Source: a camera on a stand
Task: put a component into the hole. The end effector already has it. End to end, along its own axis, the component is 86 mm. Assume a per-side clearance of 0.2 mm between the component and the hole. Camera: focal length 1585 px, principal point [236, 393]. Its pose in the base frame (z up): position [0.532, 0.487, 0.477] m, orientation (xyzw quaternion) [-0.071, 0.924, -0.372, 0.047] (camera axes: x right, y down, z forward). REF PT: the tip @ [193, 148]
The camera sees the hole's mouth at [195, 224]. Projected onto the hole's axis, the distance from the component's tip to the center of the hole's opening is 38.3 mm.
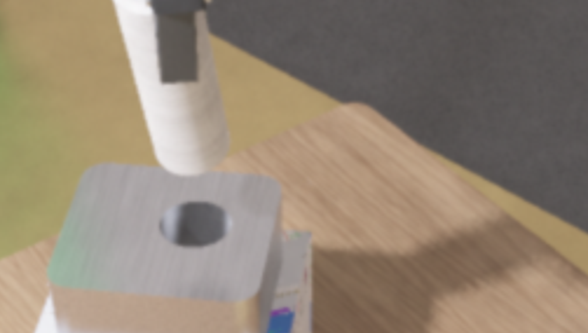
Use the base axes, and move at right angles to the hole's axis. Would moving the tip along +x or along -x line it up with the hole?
+x
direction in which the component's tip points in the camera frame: [0.12, 0.48, 0.87]
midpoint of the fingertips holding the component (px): [170, 36]

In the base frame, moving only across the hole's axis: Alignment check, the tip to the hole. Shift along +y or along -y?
-y

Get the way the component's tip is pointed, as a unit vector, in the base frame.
[-0.05, -0.26, -0.96]

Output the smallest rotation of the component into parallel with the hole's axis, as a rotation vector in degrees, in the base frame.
[15, -3, 0]

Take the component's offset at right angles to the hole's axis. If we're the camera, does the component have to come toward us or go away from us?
away from us
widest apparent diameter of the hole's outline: 72 px
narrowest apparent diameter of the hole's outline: 46 px
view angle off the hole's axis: 50°
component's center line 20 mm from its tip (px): [185, 112]
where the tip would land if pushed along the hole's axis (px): [199, 230]

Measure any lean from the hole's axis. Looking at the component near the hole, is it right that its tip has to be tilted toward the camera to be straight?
Yes

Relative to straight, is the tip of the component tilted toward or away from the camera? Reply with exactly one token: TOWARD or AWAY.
AWAY
